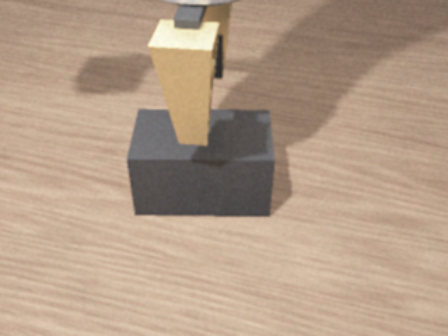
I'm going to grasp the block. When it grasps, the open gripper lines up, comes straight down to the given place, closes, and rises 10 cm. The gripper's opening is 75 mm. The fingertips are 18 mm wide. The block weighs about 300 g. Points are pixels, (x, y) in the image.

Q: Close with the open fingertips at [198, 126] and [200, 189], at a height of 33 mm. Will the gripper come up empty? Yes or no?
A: No
